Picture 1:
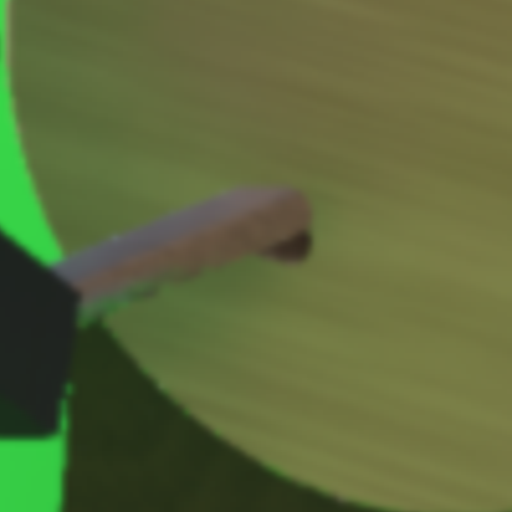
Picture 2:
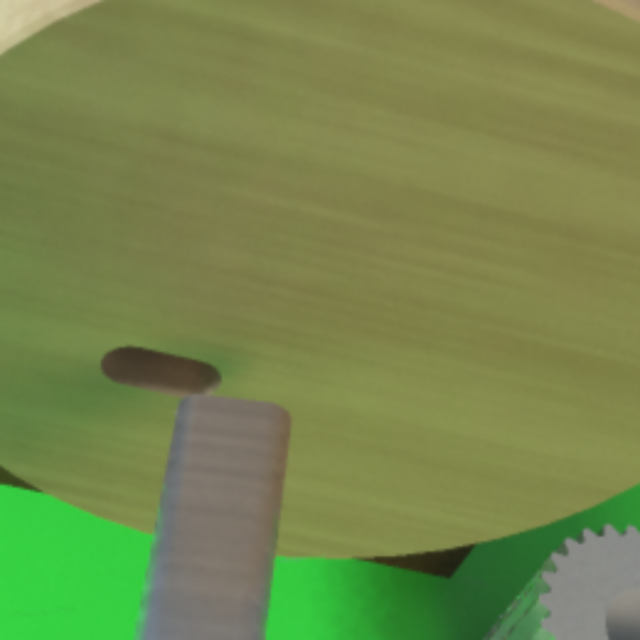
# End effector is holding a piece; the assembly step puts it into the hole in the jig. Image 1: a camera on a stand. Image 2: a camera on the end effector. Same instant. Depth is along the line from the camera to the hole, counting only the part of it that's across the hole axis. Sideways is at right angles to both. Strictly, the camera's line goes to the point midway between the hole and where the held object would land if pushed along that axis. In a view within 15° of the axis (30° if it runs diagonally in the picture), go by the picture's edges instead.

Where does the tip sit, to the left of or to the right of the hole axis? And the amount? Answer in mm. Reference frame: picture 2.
5.7 mm right

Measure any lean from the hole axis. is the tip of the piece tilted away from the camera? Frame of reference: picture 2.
yes

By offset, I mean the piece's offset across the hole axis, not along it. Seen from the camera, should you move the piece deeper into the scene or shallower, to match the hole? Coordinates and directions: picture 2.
Deeper

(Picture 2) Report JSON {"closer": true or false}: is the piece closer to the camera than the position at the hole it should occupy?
{"closer": true}

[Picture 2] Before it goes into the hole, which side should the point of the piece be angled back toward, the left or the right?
It should be angled back toward the left.

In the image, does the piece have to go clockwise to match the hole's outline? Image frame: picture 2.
Yes.

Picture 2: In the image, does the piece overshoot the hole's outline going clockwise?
No.

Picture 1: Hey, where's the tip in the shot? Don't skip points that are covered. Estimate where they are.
(269, 210)

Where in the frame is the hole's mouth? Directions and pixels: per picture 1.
(259, 228)

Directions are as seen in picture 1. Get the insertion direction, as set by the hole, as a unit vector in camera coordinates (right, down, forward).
[0.43, -0.41, 0.80]

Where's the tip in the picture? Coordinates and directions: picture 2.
(234, 415)

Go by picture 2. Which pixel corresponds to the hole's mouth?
(161, 372)

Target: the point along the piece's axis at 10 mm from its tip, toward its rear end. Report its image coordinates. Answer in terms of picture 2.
(217, 521)

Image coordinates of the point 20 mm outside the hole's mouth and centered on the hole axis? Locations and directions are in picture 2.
(151, 600)

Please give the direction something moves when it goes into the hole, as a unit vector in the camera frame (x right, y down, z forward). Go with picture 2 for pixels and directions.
[0.04, -0.65, 0.76]

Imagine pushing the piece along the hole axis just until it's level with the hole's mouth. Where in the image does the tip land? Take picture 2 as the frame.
(234, 340)

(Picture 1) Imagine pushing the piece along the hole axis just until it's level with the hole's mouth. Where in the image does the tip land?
(309, 179)
